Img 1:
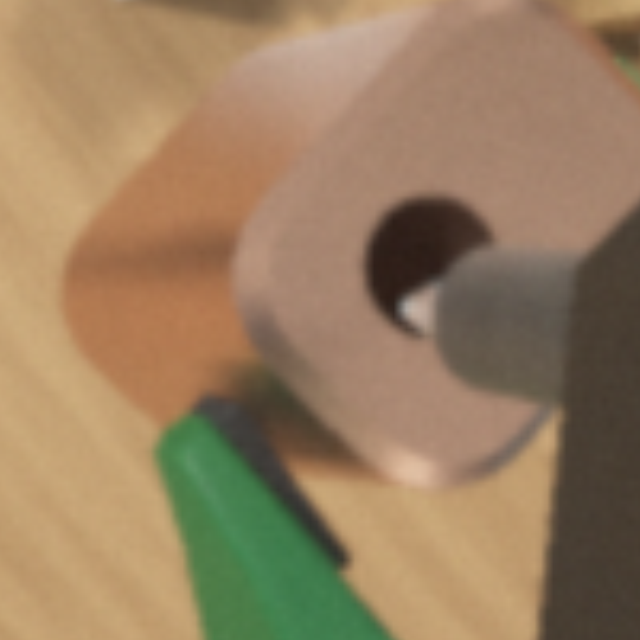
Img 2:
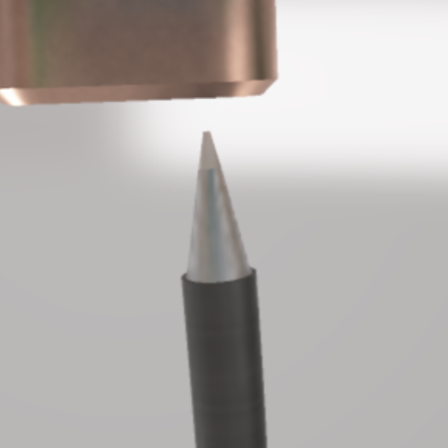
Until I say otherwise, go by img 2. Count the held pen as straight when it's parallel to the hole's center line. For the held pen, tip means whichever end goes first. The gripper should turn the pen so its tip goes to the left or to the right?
So the tip goes to the right.

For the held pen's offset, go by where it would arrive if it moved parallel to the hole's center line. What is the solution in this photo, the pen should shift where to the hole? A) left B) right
A

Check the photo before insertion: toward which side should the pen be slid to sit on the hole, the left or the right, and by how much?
The left, 3.8 mm

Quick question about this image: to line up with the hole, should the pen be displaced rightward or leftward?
It should be displaced leftward.
